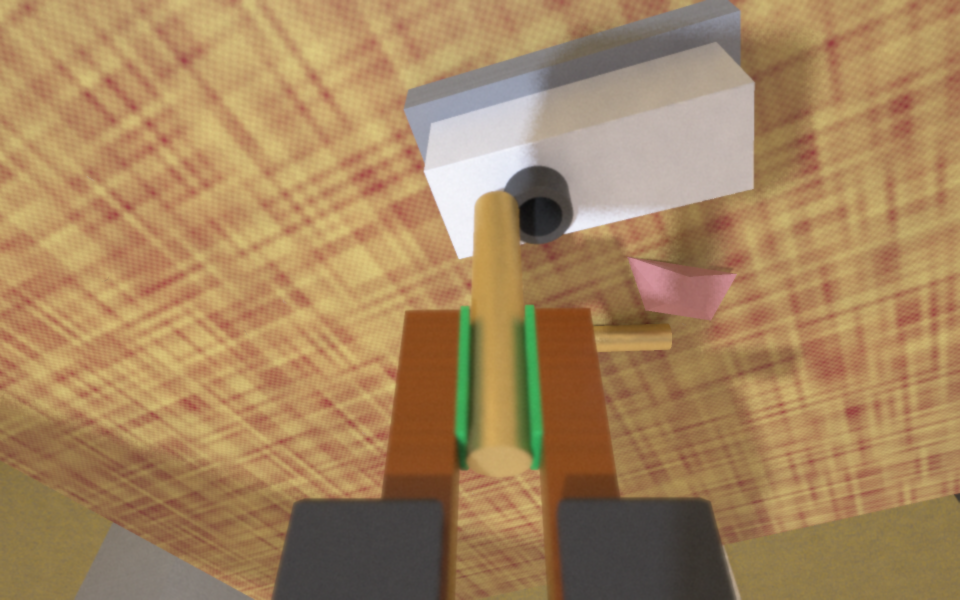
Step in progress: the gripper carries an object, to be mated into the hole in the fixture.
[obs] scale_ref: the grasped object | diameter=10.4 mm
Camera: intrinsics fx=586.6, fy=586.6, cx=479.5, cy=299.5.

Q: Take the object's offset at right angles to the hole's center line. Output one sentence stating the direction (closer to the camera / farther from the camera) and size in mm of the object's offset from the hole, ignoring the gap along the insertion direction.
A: The object is 4.0 mm closer to the camera.
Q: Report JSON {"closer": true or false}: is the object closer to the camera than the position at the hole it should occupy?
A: {"closer": true}
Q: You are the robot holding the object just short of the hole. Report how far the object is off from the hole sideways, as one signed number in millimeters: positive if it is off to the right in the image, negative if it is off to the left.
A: -10.0 mm
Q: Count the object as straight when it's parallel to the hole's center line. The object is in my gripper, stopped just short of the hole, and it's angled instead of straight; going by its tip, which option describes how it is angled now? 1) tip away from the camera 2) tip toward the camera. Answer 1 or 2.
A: 2
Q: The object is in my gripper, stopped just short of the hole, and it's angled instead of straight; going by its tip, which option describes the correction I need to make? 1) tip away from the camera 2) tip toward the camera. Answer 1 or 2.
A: 1
